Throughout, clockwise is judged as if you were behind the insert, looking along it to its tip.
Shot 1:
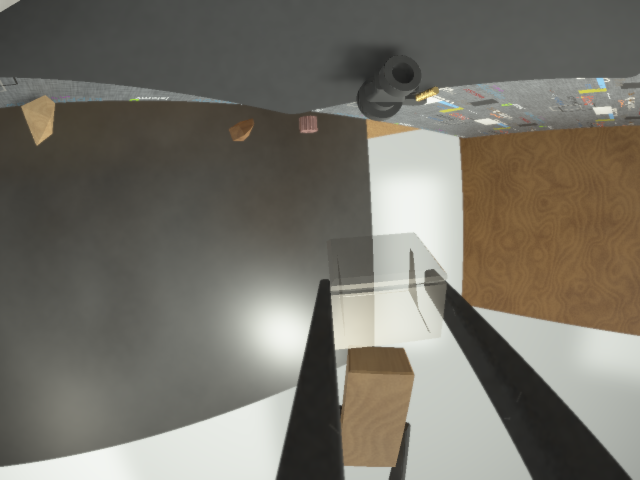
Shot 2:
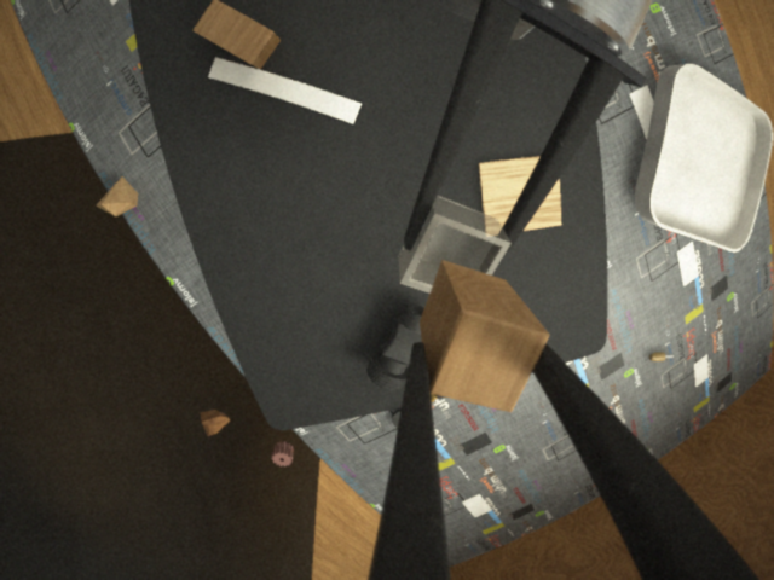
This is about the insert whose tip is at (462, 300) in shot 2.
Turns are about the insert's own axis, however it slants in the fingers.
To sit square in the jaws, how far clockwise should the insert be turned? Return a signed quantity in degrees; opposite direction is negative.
-23
